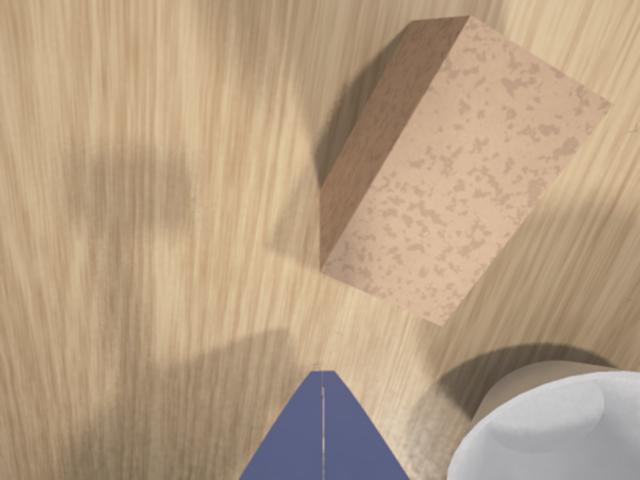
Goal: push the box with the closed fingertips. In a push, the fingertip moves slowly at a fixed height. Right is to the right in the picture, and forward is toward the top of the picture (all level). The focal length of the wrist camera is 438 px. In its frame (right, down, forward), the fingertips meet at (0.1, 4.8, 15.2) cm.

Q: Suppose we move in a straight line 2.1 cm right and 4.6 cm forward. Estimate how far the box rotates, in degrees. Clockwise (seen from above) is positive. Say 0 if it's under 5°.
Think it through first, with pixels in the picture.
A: The push goes from (322, 377) to (392, 261).
In the picture, it goes mostly up.
The center of mass is at (425, 159). Projected to the push's height, it's at (440, 179).
The push's line passes through the center of mass.
Pushing up, through the center of mass, slides it with almost no turn.
Answer: 0

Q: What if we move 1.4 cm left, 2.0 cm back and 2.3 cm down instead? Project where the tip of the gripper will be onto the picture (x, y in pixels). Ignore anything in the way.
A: (289, 374)

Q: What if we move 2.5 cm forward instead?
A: (322, 317)

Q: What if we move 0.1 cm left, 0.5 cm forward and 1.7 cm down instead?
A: (318, 336)

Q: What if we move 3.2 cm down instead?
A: (322, 321)
